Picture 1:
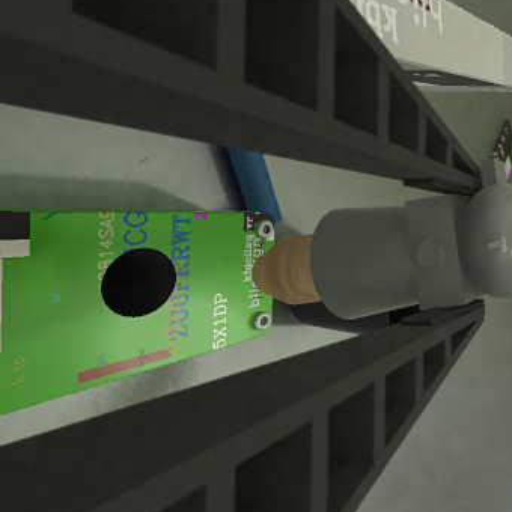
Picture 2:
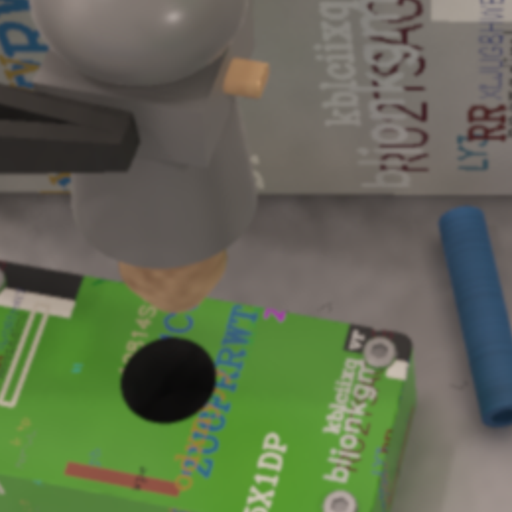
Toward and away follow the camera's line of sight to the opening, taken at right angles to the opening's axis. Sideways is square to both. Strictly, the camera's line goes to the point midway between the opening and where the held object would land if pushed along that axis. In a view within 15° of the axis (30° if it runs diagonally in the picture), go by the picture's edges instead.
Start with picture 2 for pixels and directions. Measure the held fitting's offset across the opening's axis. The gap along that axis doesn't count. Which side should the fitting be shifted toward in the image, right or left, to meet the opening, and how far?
Left, 6.5 mm
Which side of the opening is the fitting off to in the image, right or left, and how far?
Right, 6.5 mm
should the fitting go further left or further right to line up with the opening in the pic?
further left
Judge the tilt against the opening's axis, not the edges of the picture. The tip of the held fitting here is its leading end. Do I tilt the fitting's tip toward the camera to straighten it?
No.
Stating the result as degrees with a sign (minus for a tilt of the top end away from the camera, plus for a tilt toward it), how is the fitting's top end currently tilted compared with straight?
-7.7°
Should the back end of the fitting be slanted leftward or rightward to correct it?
It should be slanted leftward.
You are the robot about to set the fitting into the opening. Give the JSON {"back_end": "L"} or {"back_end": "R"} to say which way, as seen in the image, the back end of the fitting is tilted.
{"back_end": "R"}
